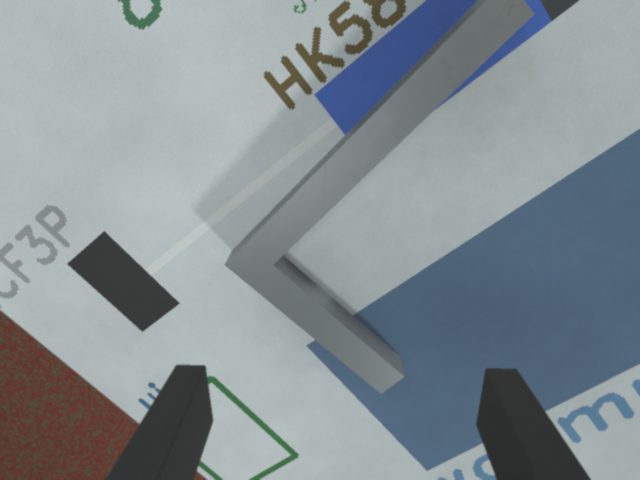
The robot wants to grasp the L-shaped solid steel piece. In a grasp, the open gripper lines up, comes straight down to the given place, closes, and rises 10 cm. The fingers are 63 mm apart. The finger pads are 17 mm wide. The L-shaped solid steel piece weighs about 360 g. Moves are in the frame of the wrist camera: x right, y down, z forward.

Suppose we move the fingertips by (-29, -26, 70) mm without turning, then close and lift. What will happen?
The fingers miss it, and close on air.

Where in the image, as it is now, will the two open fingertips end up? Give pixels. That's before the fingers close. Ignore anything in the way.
(180, 267) and (341, 268)

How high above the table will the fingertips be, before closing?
21 mm

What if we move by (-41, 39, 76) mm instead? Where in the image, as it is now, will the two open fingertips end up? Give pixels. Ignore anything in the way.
(154, 425) and (309, 428)

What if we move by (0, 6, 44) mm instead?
(242, 367) and (432, 370)

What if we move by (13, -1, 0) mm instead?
(263, 390) and (534, 393)

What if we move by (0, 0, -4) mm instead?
(205, 401) and (487, 405)

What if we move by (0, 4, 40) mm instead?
(240, 363) and (435, 366)

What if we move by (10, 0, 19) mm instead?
(261, 371) and (491, 373)
